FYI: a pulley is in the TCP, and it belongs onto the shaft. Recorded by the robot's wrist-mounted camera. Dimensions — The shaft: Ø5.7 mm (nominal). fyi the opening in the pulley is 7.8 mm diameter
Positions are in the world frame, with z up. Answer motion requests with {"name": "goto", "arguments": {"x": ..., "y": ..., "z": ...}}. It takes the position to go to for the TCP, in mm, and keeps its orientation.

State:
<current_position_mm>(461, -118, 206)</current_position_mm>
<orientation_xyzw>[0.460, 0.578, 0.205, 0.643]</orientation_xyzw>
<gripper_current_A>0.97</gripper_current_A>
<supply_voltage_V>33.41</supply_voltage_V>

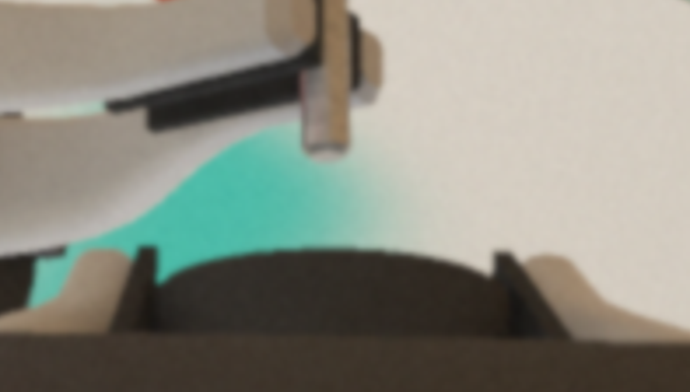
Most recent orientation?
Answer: [0.460, 0.578, 0.205, 0.643]
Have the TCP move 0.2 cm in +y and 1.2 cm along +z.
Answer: {"name": "goto", "arguments": {"x": 461, "y": -116, "z": 218}}
